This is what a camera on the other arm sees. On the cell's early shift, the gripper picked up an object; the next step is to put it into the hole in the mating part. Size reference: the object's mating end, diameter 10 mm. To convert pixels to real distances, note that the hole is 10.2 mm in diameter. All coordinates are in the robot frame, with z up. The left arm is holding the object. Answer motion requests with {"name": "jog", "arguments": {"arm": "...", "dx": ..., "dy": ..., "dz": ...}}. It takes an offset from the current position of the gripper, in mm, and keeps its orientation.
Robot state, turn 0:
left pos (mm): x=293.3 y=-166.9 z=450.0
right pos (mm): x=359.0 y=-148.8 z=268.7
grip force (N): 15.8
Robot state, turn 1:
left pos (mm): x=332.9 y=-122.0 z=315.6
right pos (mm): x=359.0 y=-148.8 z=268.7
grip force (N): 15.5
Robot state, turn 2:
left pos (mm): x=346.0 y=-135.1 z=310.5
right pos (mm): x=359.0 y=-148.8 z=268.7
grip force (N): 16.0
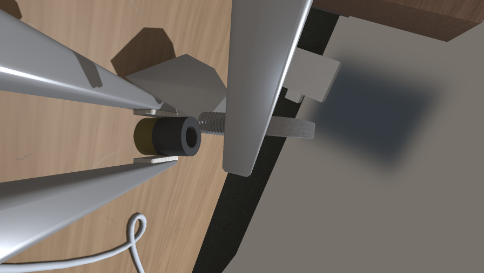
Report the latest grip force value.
16.0 N

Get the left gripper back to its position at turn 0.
{"name": "jog", "arguments": {"arm": "left", "dx": -52.7, "dy": -31.8, "dz": 139.5}}

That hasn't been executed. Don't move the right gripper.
{"name": "jog", "arguments": {"arm": "right", "dx": 0.0, "dy": 0.0, "dz": 0.0}}
